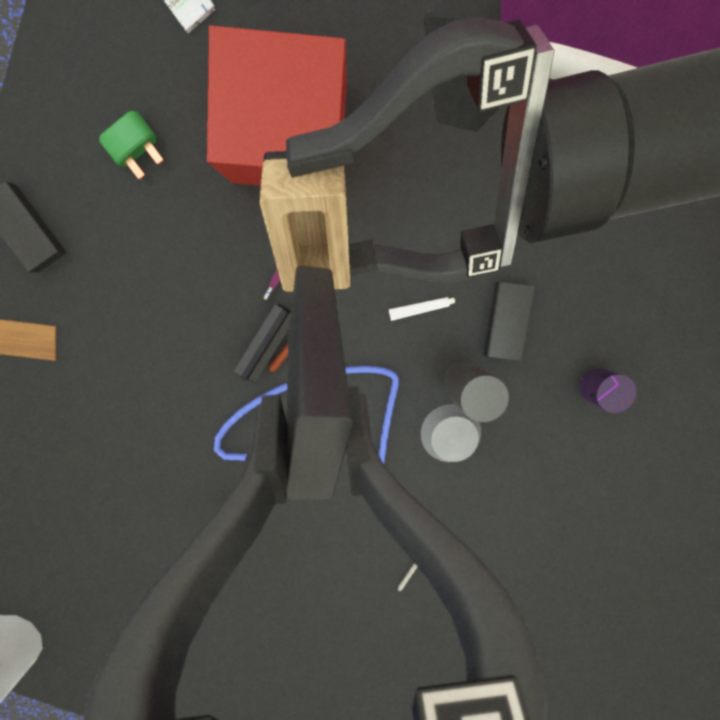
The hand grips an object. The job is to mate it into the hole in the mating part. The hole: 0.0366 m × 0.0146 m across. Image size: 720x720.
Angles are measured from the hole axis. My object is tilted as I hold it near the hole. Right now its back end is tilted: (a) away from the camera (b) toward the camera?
b
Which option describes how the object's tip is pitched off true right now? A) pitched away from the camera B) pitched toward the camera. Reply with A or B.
A
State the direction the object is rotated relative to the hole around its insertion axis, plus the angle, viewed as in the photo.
clockwise, 14°
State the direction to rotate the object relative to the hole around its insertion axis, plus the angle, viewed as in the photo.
counterclockwise, 14°
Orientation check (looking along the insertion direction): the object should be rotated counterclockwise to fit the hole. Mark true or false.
True
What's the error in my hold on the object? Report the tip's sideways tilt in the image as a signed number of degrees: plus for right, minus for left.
-2°
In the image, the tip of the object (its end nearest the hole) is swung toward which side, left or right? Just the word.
left
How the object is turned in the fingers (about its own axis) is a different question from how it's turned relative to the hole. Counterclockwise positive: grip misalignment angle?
-14°
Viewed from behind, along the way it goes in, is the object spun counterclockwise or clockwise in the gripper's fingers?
clockwise
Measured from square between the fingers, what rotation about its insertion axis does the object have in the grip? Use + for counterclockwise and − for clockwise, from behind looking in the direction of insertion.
-14°
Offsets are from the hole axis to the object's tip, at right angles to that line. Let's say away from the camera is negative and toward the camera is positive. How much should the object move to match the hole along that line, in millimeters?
+2.7 mm
